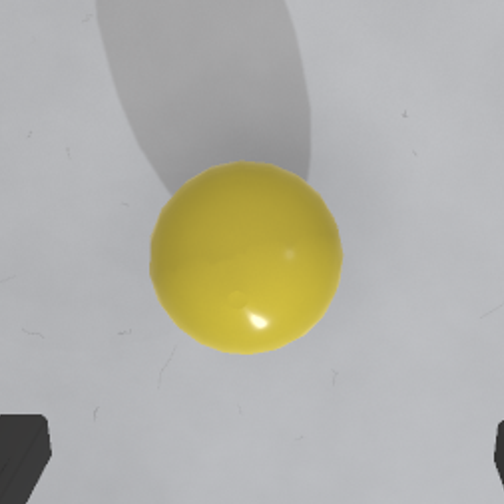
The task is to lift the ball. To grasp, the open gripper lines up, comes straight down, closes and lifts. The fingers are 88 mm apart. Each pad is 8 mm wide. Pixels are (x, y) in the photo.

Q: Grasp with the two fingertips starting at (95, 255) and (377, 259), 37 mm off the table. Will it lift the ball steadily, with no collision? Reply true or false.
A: true
